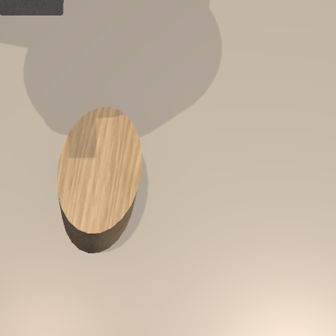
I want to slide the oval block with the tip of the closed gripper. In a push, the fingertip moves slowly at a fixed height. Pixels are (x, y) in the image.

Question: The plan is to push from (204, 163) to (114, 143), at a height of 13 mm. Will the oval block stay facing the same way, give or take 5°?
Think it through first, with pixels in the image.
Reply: In the image, it goes mostly left.
The center of mass is at (99, 182). Projected to the push's height, it's at (98, 187).
The push's line passes above the center of mass.
Pushing left, above the center of mass, turns it counterclockwise.
Answer: No.
